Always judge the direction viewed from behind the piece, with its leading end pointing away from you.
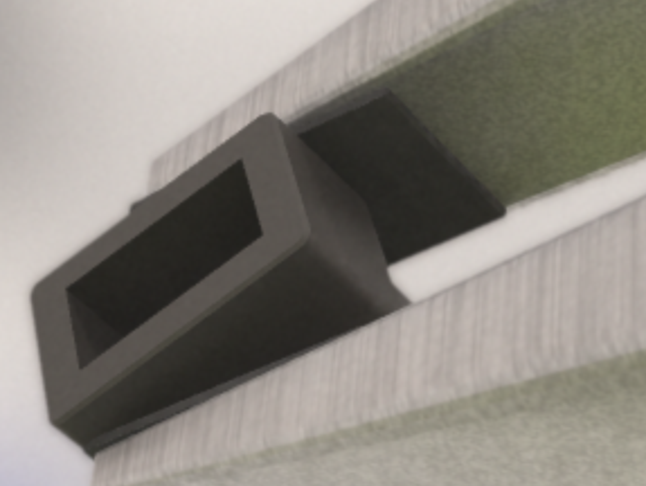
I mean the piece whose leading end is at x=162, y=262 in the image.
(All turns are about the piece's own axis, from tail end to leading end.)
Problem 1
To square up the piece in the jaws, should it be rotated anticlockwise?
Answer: Yes
